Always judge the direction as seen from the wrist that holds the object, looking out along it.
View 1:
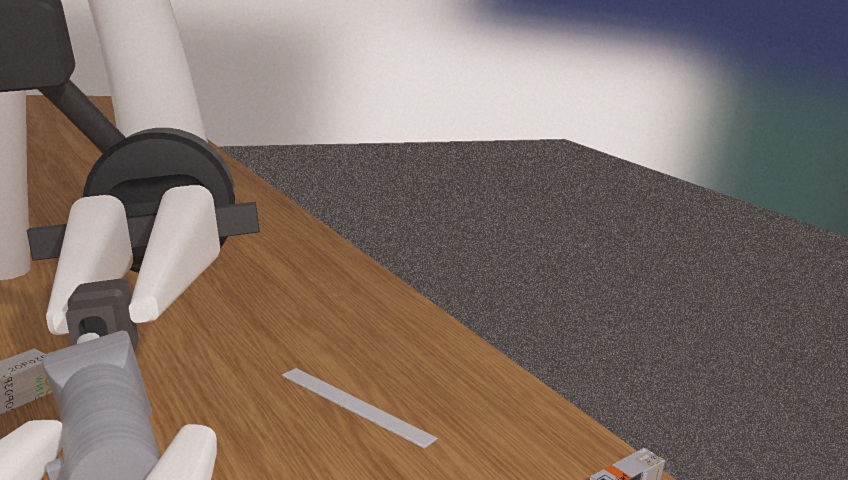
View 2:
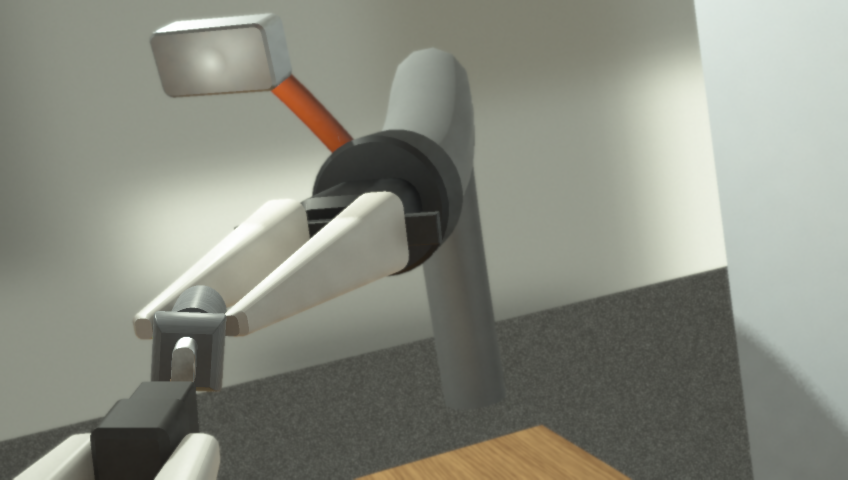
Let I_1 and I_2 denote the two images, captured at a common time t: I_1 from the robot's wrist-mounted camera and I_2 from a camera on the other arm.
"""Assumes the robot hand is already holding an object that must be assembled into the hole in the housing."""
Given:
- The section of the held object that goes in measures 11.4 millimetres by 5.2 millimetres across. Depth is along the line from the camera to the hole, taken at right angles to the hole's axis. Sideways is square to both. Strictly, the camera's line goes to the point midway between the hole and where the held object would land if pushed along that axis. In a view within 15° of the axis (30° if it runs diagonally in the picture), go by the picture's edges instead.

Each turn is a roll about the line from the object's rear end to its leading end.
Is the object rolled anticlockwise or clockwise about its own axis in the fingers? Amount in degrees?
Anticlockwise, 10.8°

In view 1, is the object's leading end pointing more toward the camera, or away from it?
Away

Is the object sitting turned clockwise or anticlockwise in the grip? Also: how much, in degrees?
Anticlockwise, 10.8°
